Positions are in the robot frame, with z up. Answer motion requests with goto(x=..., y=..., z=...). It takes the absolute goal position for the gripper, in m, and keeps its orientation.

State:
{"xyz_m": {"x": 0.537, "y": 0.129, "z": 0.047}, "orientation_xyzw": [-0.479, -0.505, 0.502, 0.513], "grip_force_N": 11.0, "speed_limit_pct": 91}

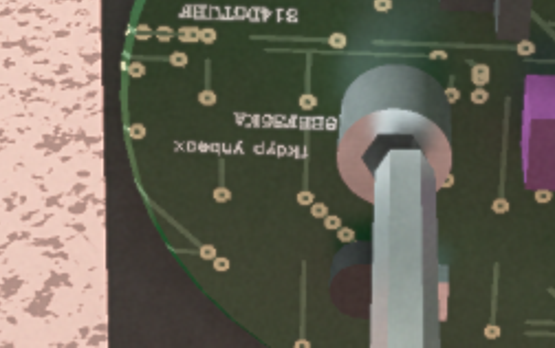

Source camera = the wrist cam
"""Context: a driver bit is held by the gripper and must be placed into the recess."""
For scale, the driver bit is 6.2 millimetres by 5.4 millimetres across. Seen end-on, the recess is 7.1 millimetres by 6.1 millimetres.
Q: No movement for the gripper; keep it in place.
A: goto(x=0.537, y=0.129, z=0.047)
